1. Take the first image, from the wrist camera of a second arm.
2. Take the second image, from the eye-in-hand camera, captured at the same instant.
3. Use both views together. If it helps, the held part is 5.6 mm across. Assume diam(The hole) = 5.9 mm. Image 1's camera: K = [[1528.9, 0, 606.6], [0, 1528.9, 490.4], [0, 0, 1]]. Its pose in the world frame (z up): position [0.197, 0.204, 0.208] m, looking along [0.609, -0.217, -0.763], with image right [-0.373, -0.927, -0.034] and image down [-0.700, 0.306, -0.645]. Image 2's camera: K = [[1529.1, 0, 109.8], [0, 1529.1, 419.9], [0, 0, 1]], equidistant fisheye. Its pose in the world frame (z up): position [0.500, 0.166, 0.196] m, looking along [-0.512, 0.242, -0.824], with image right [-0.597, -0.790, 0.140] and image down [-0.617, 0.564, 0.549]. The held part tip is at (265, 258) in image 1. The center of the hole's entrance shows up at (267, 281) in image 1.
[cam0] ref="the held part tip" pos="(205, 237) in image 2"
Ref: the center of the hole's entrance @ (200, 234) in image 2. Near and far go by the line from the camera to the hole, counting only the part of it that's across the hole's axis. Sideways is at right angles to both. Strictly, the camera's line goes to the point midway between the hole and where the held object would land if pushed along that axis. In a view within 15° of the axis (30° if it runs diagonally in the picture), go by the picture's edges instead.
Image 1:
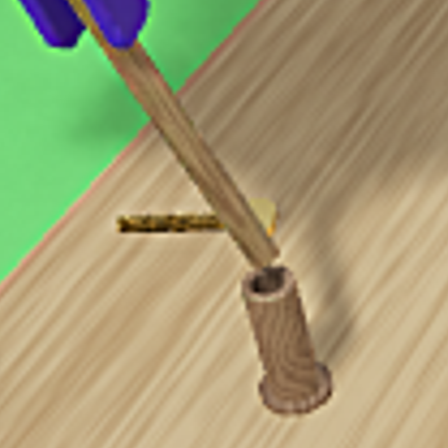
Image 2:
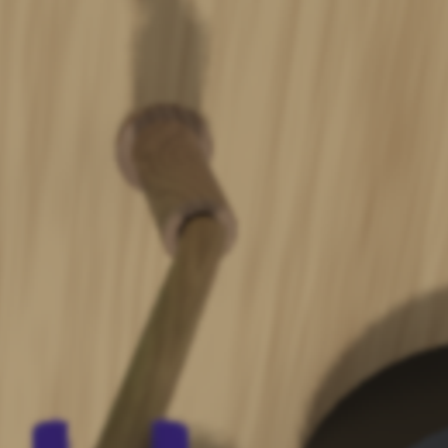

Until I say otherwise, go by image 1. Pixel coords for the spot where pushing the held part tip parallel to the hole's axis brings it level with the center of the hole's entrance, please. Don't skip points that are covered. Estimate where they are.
(270, 275)
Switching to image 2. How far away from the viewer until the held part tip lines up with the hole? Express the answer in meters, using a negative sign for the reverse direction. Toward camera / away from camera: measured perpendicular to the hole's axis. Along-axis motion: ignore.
0.0015
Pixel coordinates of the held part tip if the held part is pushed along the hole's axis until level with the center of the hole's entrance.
(199, 223)
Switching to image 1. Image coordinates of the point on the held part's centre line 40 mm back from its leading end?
(134, 66)
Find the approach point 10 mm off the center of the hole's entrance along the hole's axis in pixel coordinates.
(255, 237)
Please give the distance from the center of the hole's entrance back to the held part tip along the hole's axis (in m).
0.0039 m
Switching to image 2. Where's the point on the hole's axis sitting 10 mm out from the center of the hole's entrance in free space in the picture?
(216, 272)
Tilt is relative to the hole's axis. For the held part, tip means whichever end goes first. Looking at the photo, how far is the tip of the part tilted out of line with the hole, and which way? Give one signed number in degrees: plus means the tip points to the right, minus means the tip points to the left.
19°
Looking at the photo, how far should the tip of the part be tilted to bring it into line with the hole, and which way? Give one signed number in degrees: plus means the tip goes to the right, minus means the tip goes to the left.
-19°
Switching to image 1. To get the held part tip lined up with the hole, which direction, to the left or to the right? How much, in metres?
left, 0.0007 m
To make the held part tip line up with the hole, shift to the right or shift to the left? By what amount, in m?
left, 0.0007 m
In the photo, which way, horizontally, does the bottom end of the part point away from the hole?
Right
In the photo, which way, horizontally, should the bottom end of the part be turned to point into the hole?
Left
